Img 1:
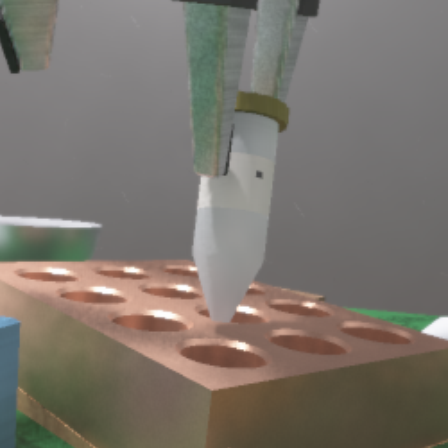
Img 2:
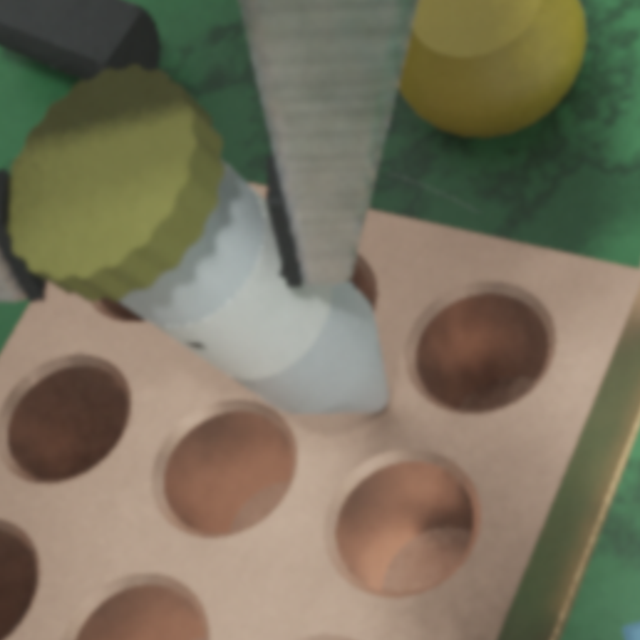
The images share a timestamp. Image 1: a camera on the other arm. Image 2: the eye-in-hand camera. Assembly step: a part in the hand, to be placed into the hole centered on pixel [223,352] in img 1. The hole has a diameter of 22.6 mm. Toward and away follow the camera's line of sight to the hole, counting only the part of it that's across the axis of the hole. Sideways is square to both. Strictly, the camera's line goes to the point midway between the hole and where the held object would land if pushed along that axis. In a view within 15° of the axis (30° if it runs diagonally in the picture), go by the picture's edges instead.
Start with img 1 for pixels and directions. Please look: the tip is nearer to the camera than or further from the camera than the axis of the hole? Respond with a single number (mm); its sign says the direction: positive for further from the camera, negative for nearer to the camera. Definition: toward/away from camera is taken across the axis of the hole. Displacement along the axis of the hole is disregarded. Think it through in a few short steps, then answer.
Img 1: tip at [220, 321], hole at [223, 352]
Img 2: tip at [374, 397], hole at [479, 346]
Let g be the gap along the axis, d the offset away from img 1's camera, and s the offset to the right in img 1
s ≈ -1.8 mm
In img 1 it looks 8.5 mm out along the axis: 0.96 g + 0.28 d = 8.5
In img 2 it looks -18.7 mm across the axis (right is positive): -0.99 d - 0.14 s = -18.7
Solving: g = 3.3 mm, d = 19.1 mm
Answer: 19.1
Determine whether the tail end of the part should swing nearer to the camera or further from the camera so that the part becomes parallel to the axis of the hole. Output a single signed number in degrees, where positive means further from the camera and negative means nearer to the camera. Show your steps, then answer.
If it were straight, the part would be seen about 76° from end-on
It's seen about 89° from end-on
Its tail end leans 89 - 76 = 13° further from the camera, so its tip points nearer to the camera
Answer: -13
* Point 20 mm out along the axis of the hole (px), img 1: [232, 277]
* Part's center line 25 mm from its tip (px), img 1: [230, 236]
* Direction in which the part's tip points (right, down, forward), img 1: [-0.12, 0.99, -0.09]
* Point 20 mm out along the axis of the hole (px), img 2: [453, 272]
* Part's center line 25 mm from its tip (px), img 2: [290, 328]
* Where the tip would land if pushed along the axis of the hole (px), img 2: [380, 407]
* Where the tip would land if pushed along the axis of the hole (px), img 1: [219, 332]
